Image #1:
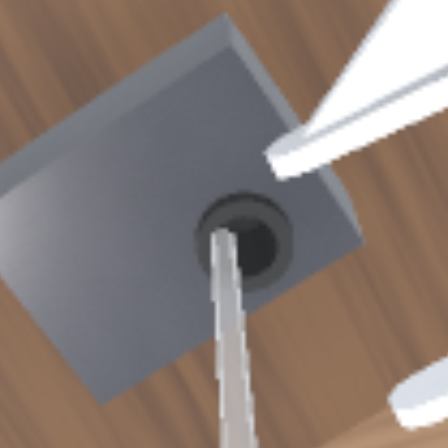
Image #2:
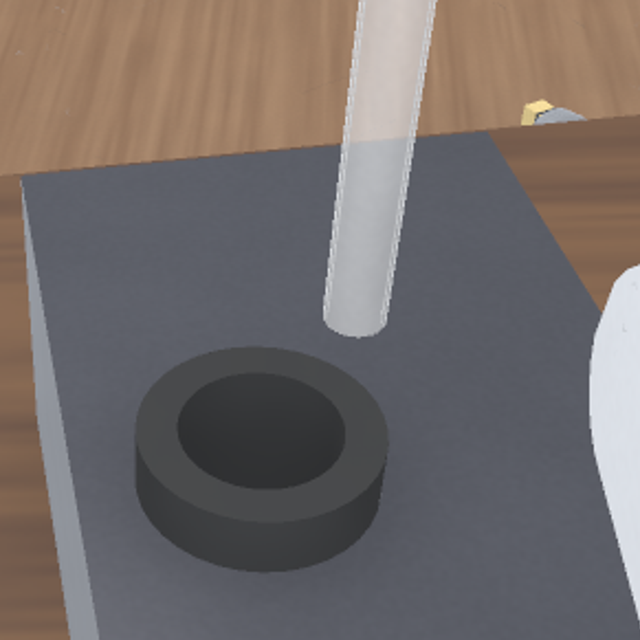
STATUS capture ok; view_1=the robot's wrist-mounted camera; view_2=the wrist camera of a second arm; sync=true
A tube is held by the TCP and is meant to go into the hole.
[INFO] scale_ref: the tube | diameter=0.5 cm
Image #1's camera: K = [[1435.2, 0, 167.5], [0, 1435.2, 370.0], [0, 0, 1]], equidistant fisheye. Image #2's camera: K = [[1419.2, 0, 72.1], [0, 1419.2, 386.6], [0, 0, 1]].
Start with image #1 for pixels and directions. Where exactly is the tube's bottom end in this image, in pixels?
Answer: [222, 239]
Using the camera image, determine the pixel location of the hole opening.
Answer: [245, 247]
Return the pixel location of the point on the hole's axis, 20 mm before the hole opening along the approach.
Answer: [249, 281]
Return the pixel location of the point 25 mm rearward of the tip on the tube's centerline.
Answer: [226, 283]
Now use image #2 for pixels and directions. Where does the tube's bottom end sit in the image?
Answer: [354, 316]
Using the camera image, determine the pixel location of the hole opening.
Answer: [261, 428]
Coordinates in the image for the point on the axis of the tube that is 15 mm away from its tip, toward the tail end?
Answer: [376, 156]
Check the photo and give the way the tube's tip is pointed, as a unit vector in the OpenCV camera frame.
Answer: [0.03, 0.74, 0.68]
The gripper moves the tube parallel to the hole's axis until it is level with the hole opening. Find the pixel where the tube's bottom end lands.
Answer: [342, 409]
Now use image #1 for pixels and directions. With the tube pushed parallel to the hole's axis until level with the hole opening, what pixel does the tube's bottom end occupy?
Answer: [221, 223]
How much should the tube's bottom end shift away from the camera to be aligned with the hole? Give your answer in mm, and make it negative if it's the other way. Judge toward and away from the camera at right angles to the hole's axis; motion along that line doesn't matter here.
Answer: 5.8
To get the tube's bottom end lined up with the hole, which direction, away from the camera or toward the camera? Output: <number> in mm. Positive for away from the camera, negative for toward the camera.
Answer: 5.8
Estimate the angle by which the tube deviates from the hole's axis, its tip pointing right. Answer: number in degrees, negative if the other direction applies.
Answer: 0
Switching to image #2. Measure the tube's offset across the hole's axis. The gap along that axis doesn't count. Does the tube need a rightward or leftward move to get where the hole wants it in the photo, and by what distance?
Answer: Leftward, 6.5 mm
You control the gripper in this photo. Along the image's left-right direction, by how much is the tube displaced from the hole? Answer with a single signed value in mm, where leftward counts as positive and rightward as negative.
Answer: -6.5 mm
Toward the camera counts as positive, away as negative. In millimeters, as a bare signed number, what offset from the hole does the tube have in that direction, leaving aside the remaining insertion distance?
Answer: -3.4
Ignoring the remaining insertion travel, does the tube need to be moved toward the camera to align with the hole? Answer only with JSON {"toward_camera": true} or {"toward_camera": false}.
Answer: {"toward_camera": true}
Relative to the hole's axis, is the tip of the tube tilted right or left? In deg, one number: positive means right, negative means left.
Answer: 0
